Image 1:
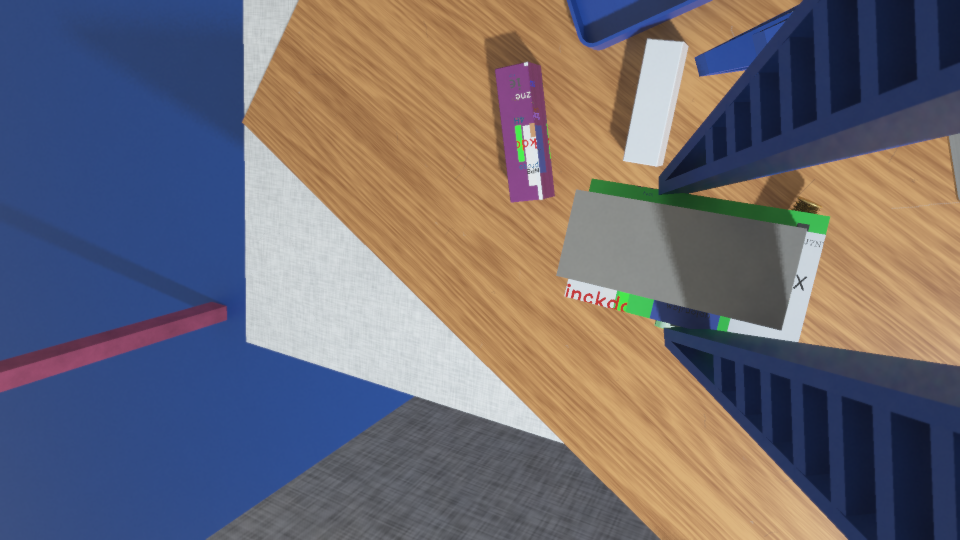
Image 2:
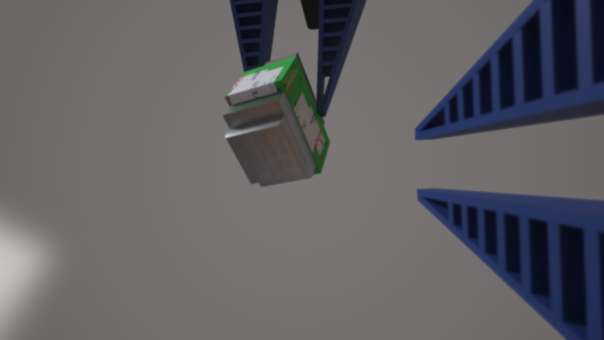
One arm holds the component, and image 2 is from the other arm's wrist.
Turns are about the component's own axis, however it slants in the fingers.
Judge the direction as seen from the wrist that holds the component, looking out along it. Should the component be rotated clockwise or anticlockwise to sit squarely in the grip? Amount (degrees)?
Anticlockwise, 14.5°
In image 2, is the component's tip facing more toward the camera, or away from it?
Toward
